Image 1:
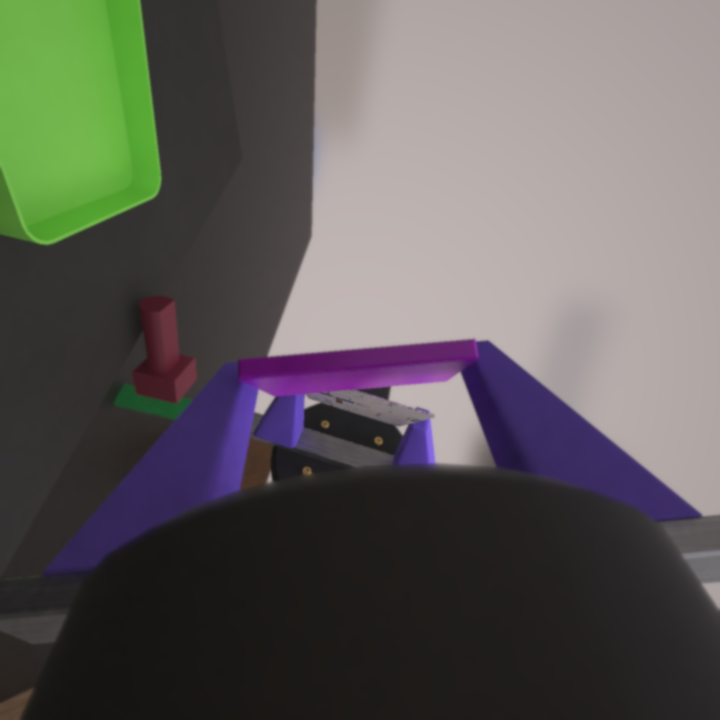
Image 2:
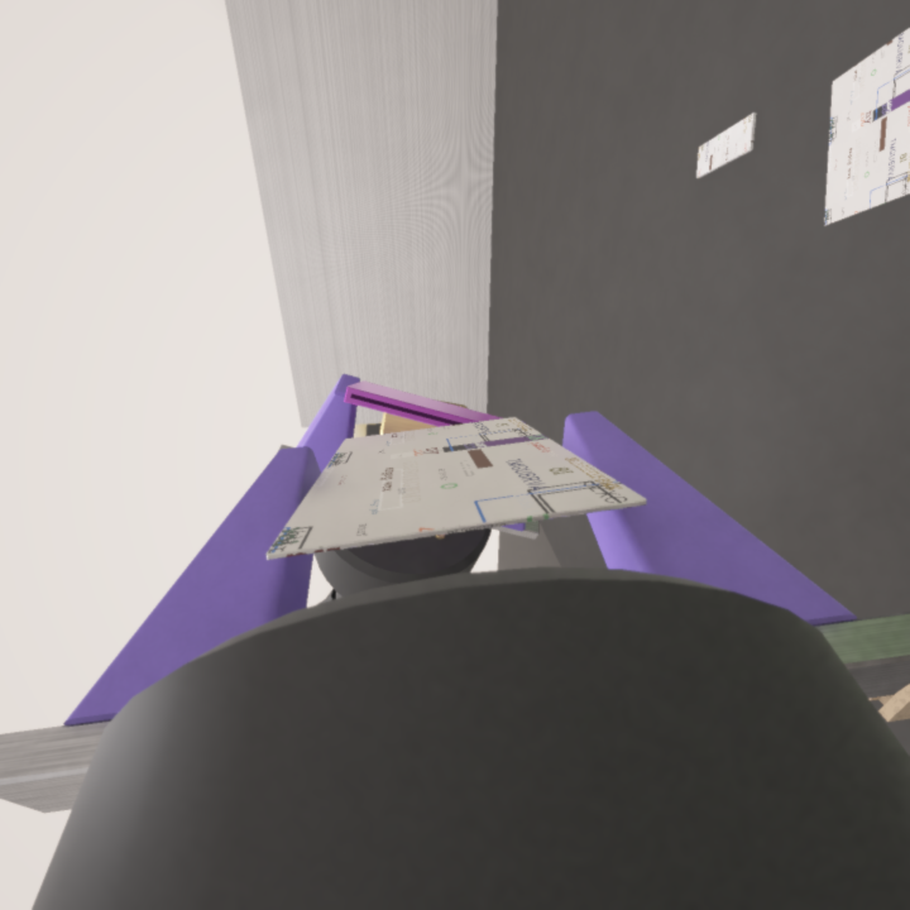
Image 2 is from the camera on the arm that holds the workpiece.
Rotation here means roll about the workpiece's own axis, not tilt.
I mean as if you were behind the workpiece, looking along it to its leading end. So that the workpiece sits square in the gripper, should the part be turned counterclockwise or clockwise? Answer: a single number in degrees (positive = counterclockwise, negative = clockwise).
0
